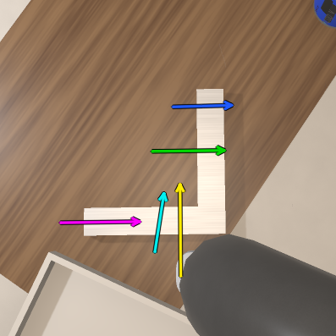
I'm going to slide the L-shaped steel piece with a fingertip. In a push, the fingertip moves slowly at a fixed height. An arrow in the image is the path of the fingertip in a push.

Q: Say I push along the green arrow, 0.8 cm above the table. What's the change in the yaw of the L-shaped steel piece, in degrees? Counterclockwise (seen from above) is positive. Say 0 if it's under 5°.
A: -18
